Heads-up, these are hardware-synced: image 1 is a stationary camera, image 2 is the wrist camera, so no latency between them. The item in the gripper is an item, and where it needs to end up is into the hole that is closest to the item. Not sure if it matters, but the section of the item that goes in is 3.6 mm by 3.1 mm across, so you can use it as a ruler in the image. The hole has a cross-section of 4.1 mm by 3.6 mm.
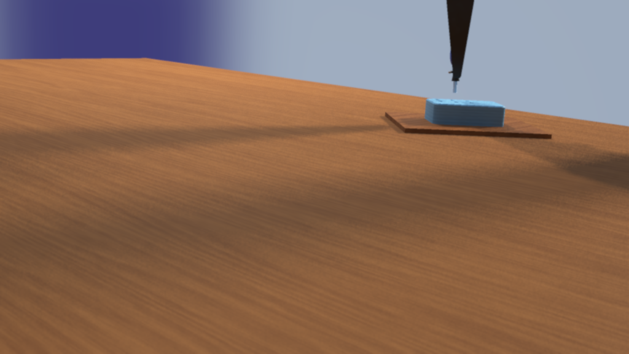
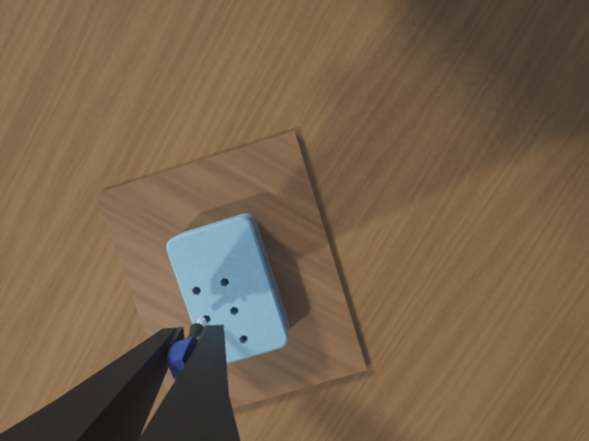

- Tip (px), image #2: [202, 320]
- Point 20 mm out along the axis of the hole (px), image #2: [195, 337]
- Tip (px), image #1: [455, 92]
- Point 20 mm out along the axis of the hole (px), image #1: [454, 77]
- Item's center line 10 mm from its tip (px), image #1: [455, 81]
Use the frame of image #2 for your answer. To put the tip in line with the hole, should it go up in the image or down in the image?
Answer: Down
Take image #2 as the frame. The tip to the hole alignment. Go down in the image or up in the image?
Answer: Down
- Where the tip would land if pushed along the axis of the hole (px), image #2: [205, 315]
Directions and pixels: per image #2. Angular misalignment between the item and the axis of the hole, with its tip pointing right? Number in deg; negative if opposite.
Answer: -2
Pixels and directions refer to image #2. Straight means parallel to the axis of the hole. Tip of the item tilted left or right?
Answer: Left
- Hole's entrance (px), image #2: [206, 319]
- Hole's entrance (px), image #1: [452, 100]
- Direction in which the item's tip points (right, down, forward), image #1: [0.00, 0.97, 0.24]
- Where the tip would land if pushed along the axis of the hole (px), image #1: [454, 100]
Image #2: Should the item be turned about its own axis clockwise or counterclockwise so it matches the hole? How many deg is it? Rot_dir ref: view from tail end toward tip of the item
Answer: Unclear from this view: somewhere between 26 degrees clockwise and 4 degrees counterclockwise. A closer look or another angle would help.
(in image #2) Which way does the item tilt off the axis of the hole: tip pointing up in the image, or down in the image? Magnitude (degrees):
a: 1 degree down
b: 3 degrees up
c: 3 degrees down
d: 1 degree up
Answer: b
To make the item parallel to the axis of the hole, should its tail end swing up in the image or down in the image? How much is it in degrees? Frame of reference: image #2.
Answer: Up, 3 degrees
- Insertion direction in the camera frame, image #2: [0.01, -0.12, 0.99]
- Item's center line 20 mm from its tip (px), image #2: [192, 342]
